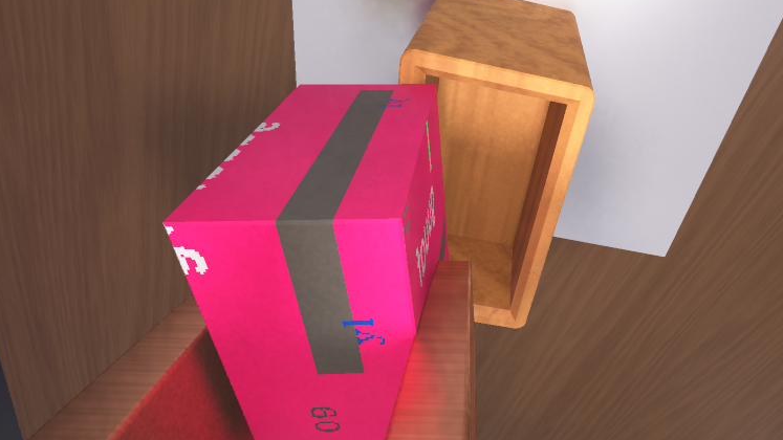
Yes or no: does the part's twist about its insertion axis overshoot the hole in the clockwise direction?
No

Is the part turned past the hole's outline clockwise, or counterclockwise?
counterclockwise

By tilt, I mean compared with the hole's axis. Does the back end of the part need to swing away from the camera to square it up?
Yes

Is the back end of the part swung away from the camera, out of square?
No

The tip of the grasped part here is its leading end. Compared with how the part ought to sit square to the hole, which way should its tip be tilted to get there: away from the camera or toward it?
Toward it

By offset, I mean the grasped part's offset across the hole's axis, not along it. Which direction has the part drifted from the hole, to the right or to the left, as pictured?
It has drifted to the left.

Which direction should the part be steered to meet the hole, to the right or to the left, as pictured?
It should be steered to the right.

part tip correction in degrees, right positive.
3

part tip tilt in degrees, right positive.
-3
